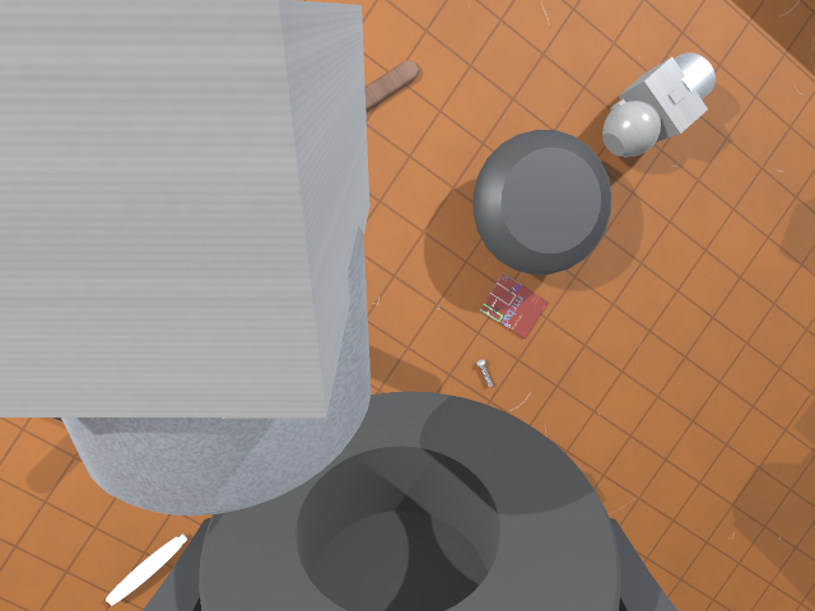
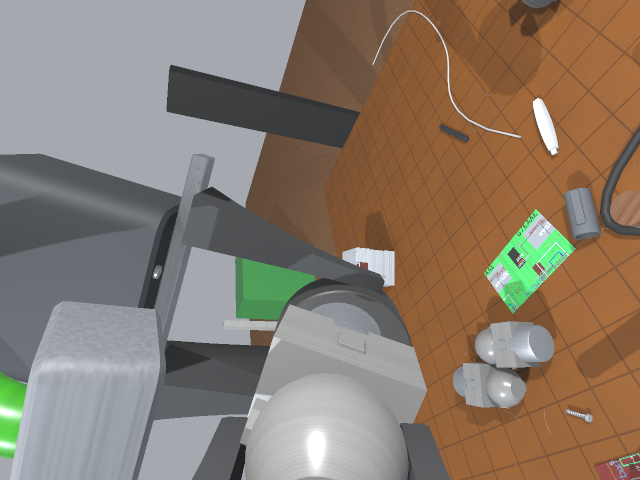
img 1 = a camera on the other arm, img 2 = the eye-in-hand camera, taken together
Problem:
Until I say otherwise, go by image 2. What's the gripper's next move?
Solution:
Tilt the held fitting's back end 3.7° right, pivoting on its tip. Shift the held fitting 18.4 mm to the far side. Then slide it straight in.
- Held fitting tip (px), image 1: (238, 404)
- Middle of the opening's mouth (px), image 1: (398, 517)
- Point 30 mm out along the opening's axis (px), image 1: (395, 342)
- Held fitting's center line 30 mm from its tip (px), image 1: (170, 115)
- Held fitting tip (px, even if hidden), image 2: (338, 342)
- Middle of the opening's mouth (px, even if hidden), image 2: (339, 354)
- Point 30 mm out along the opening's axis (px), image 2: (341, 399)
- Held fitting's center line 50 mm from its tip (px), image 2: (326, 451)
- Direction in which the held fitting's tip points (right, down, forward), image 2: [0.09, -0.18, 0.98]
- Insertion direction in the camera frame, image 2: [0.03, -0.20, 0.98]
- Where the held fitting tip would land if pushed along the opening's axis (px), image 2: (337, 312)
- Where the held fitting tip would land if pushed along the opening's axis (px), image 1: (269, 559)

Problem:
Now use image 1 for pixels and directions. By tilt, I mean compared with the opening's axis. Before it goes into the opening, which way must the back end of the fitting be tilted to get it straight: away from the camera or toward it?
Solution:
The back end must be tilted 3.8° away from the camera.

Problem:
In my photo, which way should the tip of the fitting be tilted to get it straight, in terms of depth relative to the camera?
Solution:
Toward the camera

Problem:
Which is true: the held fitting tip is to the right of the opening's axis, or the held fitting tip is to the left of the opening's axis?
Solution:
Left

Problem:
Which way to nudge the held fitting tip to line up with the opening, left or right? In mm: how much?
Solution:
Right, 18.2 mm
